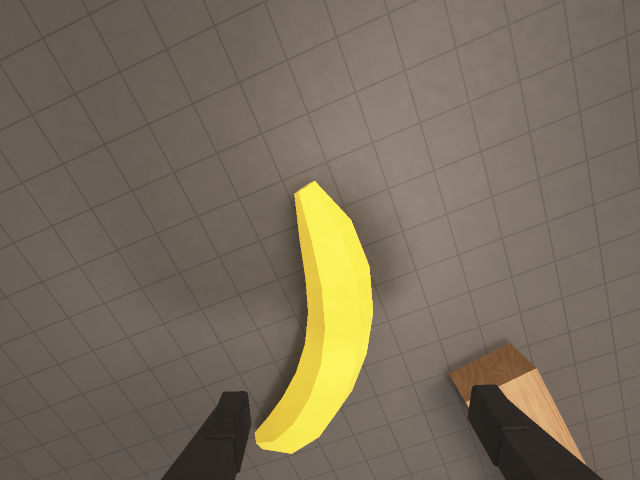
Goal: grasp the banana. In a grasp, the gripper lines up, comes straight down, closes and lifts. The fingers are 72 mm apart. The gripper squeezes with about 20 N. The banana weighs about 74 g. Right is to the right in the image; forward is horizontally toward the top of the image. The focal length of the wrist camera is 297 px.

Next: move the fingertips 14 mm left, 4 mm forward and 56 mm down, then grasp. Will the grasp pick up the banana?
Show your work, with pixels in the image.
Open fingertips: [246, 310] and [388, 306]
Their height above the table: 7 mm
Way in: clear.
The fingers overlap it by 20 mm from their tips.
Width at the pads: 32 mm
Once gripped, the pads press on it head-on.
Weight: about 74 g
Center of mass: [322, 345], 21 mm horizontally from the middle of where it's gripped
The pads can hold that.
Answer: Yes.

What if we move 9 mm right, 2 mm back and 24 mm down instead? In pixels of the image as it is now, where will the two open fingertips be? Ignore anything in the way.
[286, 362] and [462, 358]

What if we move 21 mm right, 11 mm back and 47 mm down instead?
[315, 346] and [462, 342]

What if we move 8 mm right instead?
[274, 407] and [492, 401]

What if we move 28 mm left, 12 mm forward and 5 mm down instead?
[166, 366] and [382, 360]
